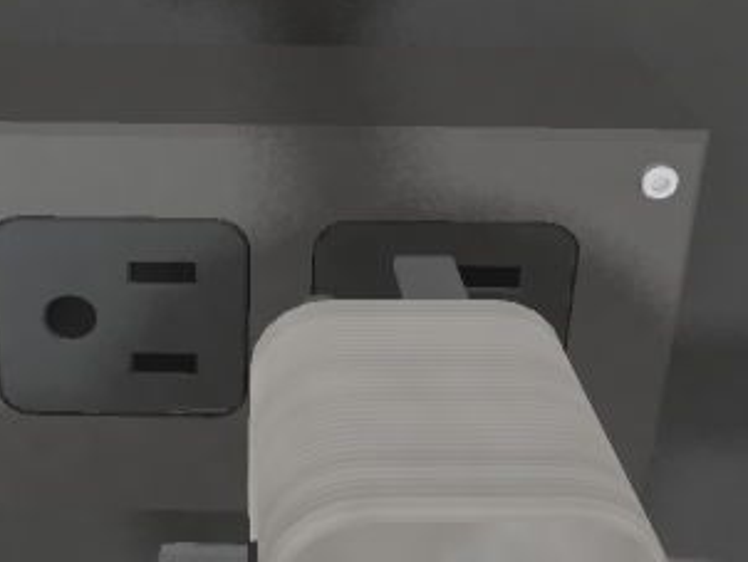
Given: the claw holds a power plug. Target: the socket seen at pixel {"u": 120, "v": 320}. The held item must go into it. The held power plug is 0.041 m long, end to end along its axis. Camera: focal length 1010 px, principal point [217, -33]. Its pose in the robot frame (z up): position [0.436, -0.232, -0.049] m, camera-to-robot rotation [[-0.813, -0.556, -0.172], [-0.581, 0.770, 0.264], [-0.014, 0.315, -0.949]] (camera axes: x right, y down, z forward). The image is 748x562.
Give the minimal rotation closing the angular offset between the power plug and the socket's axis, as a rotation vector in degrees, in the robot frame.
[-1, 1, 0]

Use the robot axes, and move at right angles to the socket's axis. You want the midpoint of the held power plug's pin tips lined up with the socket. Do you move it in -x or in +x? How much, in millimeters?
+x, 20.4 mm

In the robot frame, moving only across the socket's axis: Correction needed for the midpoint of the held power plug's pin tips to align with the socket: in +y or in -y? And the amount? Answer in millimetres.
+y, 21.0 mm

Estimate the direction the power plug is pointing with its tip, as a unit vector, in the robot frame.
[0.02, 0.01, -1.00]

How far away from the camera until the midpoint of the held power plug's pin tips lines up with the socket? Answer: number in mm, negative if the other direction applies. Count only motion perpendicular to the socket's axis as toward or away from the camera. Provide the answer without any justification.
+4.6

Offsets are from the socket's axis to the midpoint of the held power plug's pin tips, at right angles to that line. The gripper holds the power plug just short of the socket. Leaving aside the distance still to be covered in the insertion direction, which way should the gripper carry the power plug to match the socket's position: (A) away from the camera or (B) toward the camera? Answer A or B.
A

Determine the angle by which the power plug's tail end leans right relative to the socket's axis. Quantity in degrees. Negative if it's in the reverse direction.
+1

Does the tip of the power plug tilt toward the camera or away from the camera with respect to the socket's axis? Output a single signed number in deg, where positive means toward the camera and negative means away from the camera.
0
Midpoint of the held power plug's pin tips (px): [372, 309]
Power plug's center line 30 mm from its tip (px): [428, 537]
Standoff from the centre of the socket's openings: 4.5 mm
